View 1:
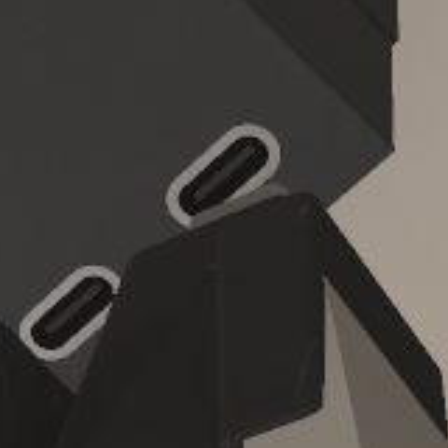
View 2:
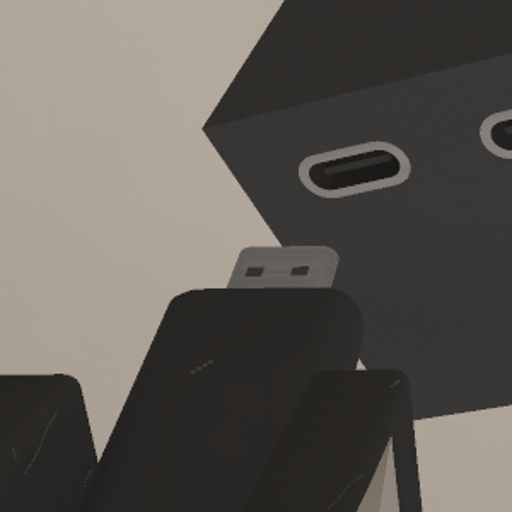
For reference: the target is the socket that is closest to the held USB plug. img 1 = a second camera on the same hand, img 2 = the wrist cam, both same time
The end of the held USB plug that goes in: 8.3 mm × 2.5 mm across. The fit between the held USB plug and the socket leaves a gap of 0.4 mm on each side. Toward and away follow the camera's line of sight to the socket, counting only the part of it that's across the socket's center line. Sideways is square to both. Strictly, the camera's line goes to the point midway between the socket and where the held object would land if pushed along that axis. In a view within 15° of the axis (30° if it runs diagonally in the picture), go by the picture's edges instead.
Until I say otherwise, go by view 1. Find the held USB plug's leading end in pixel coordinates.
(240, 211)
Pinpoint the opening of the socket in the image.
(223, 177)
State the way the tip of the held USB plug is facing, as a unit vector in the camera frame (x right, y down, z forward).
[0.14, -0.56, 0.82]
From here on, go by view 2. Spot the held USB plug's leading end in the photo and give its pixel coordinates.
(289, 255)
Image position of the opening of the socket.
(354, 170)
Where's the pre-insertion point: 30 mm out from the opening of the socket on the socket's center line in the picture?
(239, 432)
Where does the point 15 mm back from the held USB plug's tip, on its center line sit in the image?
(243, 392)
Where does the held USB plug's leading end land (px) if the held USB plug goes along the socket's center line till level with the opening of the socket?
(326, 176)
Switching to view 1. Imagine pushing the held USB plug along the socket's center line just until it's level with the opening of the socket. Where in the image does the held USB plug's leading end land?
(248, 153)
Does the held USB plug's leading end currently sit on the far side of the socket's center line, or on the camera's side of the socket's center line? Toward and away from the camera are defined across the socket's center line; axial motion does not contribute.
camera's side
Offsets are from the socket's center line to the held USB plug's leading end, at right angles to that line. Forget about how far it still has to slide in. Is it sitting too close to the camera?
Yes
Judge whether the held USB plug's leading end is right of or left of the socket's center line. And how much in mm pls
2 mm right
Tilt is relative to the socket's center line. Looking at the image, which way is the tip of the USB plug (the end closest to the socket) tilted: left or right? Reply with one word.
right
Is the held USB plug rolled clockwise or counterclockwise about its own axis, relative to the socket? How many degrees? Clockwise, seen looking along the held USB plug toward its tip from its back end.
17° clockwise
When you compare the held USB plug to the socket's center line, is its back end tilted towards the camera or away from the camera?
away
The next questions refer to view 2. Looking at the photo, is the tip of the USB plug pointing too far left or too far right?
It's pointing too far left.
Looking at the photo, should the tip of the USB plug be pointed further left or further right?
It should be pointed further right.
